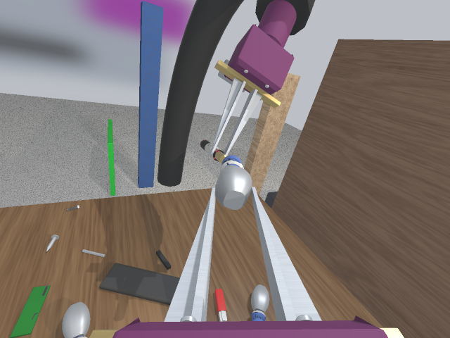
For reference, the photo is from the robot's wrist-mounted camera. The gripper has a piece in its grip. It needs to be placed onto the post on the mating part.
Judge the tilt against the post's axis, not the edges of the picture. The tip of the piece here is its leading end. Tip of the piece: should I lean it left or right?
Left.
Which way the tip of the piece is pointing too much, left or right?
It points too much to the right.
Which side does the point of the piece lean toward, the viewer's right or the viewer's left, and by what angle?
The viewer's right, 17°
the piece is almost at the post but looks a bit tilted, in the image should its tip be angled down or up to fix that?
its tip should be angled down.
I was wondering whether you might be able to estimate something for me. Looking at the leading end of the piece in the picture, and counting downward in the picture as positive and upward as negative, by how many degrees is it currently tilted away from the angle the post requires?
-8°
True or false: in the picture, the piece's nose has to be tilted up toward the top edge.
False
